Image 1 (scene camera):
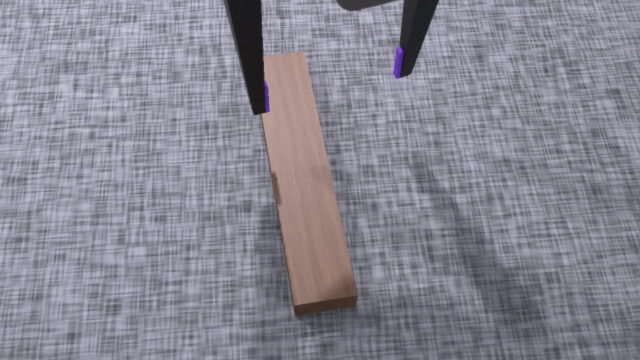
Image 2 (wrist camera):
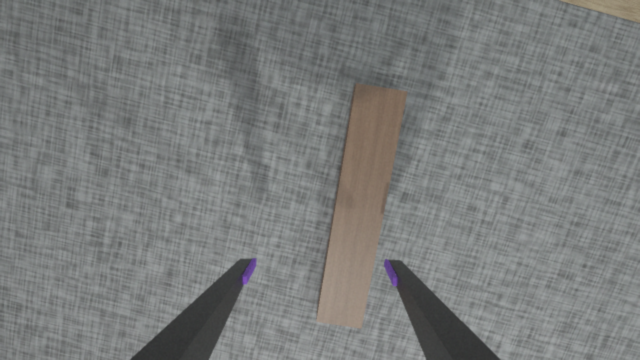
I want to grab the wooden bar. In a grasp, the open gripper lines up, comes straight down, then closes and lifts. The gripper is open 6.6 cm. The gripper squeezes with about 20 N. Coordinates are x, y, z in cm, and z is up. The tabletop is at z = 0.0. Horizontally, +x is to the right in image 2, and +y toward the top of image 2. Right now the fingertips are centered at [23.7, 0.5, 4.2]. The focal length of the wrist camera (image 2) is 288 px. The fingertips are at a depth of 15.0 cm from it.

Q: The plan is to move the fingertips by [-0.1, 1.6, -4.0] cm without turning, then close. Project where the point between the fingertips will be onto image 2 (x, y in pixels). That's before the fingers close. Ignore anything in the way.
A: [320, 212]

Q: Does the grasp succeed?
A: No.

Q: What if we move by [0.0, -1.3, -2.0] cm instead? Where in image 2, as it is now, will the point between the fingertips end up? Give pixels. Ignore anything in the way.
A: [320, 267]

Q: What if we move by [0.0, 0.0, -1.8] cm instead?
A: [320, 248]

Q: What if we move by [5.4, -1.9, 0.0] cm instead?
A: [422, 297]

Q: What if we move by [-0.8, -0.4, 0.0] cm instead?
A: [304, 270]

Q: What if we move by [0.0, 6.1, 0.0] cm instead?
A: [320, 142]

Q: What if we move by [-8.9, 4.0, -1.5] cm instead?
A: [160, 181]
